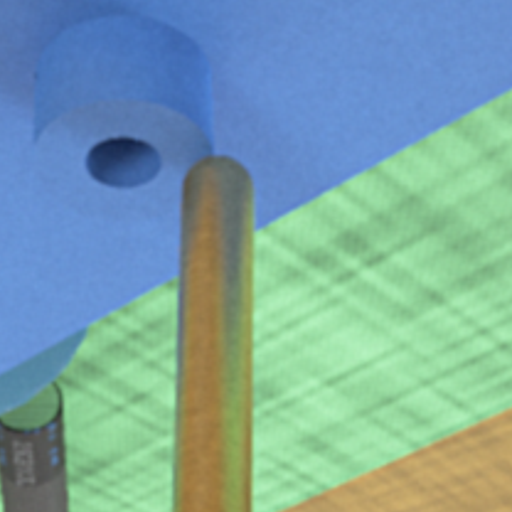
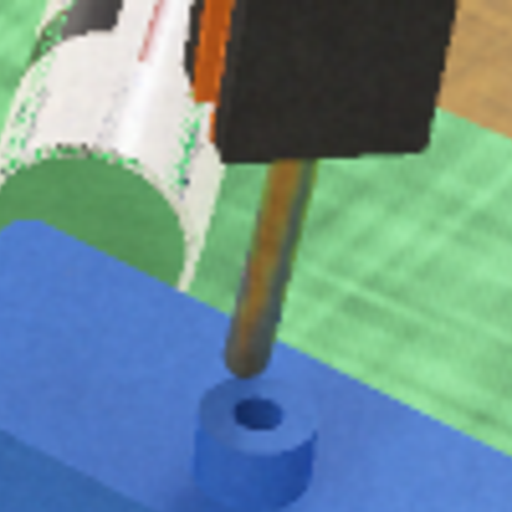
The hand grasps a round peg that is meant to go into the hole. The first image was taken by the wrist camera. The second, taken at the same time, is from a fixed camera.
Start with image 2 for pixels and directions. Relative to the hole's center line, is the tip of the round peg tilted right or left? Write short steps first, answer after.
Tip at [242, 372]
20 mm back along its center line: [281, 214]
If it were straight, that would be at [261, 210]
The difference has a component of 20.8 px right
At about 10.14 px/mm, that's 20.8 / 10.14 = 2.1 mm
Its rear end leans asin(2.1 / 20) = 6° that way, so its tip points left
So: left

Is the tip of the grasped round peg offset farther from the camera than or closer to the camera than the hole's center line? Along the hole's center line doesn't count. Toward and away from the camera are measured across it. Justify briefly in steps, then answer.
Image 2: tip at [242, 372], hole at [258, 414]
Image 1: tip at [218, 161], hole at [123, 163]
Let g be the gap along the axis, d the offset away from image 2's camera, and s the offset to the right in image 2
s ≈ -2.1 mm
In image 2 it looks 4.0 mm out along the axis: 0.78 g + 0.63 d = 4.0
In image 1 it looks 6.4 mm across the axis (right is positive): 0.97 d - 0.26 s = 6.4
Solving: g = 0.3 mm, d = 6.0 mm
So: farther

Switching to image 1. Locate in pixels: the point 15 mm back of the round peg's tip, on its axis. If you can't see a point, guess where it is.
[214, 356]

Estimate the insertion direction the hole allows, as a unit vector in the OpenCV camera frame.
[-0.01, -0.87, 0.50]

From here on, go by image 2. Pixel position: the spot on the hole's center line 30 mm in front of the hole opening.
[288, 165]

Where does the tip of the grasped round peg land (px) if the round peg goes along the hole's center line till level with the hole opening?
[242, 374]

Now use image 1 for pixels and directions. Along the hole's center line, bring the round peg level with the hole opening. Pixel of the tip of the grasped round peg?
[218, 159]

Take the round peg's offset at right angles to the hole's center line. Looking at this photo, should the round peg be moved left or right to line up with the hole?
It should be moved left.
